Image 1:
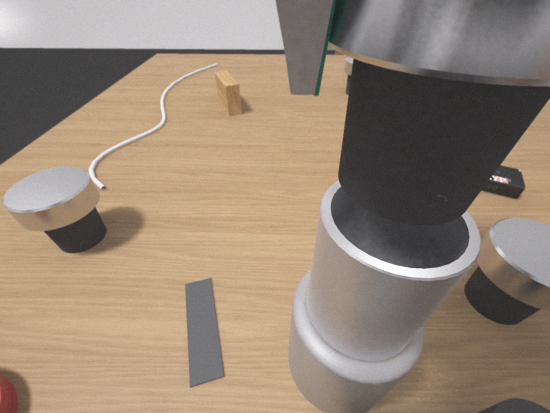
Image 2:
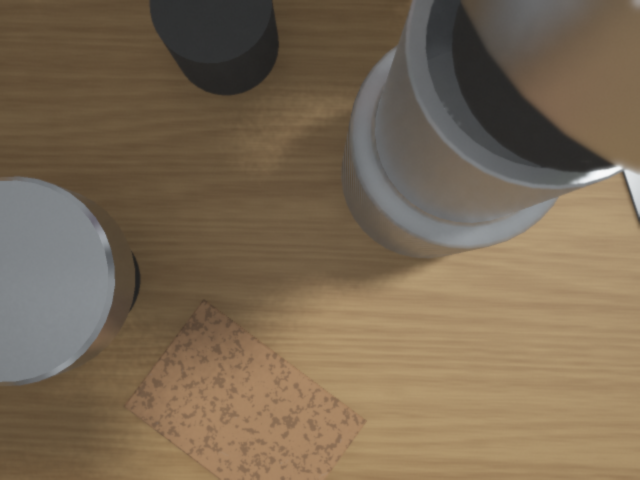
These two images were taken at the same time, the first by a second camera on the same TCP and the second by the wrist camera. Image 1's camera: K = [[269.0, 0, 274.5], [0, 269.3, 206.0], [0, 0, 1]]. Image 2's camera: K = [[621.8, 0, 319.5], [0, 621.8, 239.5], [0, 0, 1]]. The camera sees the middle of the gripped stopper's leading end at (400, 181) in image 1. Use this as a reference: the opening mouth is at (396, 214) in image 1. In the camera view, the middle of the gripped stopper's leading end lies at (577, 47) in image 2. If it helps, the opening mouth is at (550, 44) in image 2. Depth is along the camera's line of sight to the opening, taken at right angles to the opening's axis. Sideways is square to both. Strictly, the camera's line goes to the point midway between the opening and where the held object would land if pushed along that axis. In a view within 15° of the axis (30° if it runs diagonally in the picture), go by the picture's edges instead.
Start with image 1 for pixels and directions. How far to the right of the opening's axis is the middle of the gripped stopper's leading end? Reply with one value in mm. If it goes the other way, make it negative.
-1.8
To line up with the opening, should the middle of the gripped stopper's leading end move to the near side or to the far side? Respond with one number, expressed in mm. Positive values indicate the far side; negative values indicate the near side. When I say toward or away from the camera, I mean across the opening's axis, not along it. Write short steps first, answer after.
Image 1: bottom at (400, 181), opening at (396, 214)
Image 2: bottom at (577, 47), opening at (550, 44)
Let g be the gap along the axis, d the offset away from image 1's camera, and s the offset to the right in image 1
s ≈ -1.8 mm
In image 1 it looks 7.4 mm out along the axis: 0.78 g + 0.63 d + 0.01 s = 7.4
In image 2 it looks 1.6 mm out along the axis: 0.48 g - 0.85 d - 0.2 s = 1.6
Solving: g = 7.3 mm, d = 2.7 mm
Final answer: -2.7
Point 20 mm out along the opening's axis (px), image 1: (427, 138)
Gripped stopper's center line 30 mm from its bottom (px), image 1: (460, 26)
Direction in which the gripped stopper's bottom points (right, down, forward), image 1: [0.00, 0.74, 0.67]
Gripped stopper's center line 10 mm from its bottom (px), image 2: (620, 8)
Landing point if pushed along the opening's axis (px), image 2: (553, 70)
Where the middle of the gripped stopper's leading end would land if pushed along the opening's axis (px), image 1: (390, 205)
